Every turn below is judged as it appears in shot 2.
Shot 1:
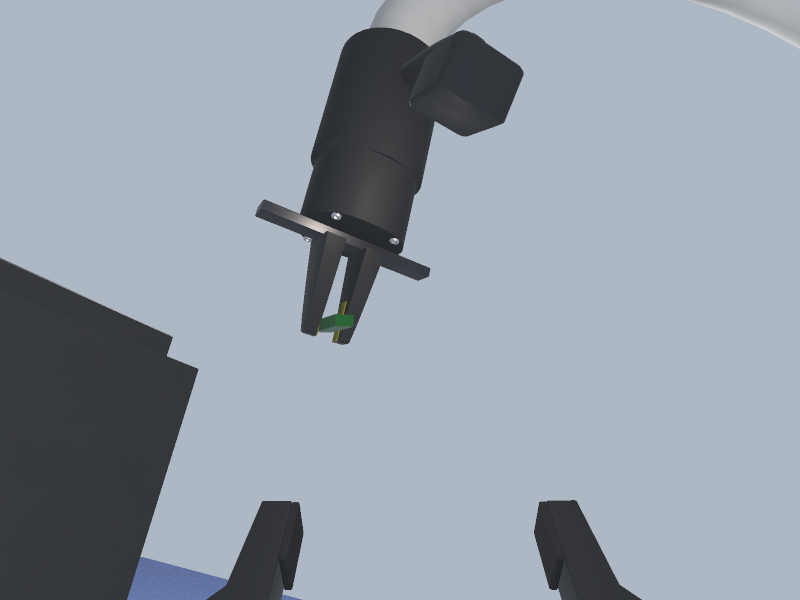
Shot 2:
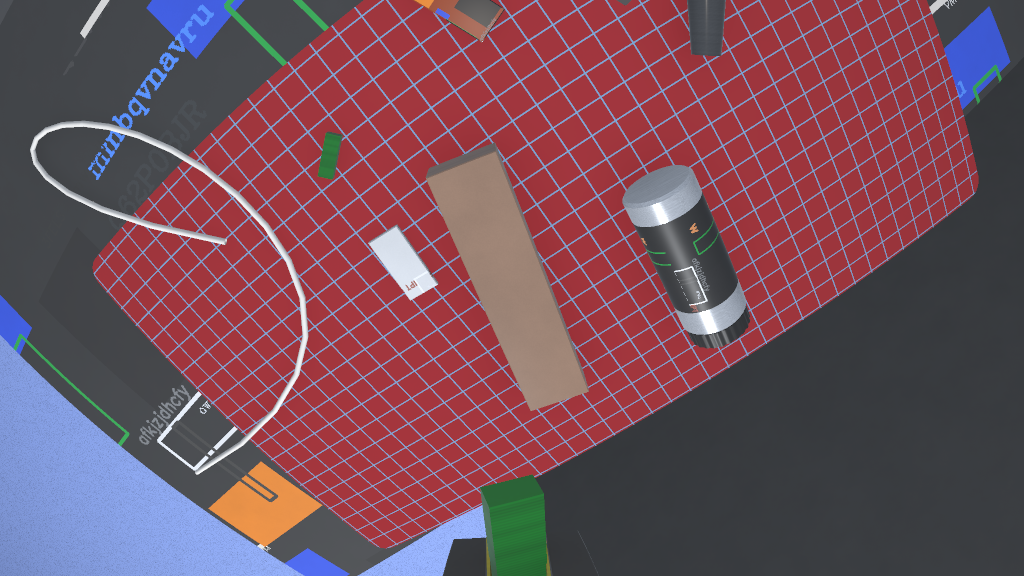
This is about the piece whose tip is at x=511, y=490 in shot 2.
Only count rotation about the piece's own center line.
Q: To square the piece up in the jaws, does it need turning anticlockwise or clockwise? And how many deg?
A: 15.0° clockwise
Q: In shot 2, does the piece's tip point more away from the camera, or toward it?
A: toward
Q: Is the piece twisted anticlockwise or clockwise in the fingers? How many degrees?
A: 15.0° anticlockwise
